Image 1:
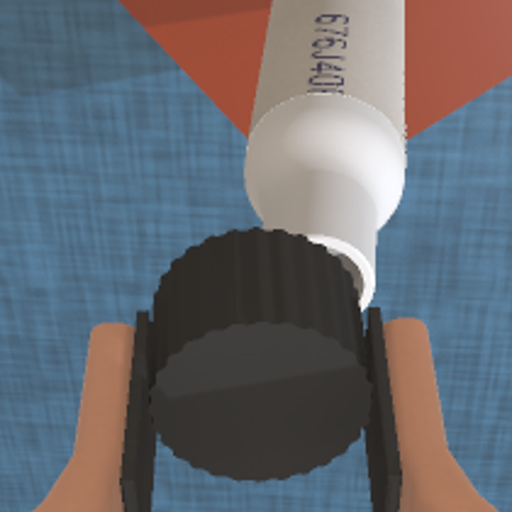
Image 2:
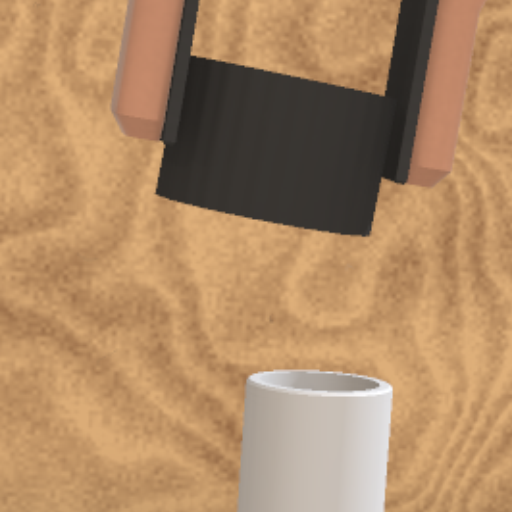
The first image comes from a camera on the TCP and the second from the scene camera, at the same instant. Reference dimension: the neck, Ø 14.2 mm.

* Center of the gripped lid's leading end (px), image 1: [256, 310]
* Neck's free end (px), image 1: [314, 284]
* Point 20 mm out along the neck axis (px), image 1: [304, 404]
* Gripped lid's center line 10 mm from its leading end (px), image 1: [259, 377]
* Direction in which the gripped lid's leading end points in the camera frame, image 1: [-0.04, -0.67, 0.74]
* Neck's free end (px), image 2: [320, 381]
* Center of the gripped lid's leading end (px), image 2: [263, 214]
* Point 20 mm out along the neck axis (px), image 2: [334, 178]
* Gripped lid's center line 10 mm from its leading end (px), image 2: [283, 117]
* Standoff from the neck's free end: 15.3 mm
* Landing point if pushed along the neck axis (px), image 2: [253, 365]
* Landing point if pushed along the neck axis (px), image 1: [268, 223]
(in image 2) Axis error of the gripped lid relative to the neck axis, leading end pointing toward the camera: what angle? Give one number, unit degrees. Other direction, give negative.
1
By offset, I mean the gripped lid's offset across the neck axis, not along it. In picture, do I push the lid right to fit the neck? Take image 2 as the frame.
Yes
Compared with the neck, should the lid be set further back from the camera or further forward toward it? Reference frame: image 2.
Further forward
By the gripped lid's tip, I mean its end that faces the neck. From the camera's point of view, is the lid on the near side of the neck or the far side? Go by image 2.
The far side.
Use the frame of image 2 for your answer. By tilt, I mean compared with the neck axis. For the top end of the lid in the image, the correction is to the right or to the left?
left
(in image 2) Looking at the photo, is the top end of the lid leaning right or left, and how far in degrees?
Right, 7°
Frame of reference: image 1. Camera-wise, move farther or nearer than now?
Farther
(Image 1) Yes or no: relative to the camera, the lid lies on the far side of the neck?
No
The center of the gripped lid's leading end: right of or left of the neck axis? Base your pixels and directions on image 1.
Left
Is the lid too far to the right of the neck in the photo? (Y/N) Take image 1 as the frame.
N
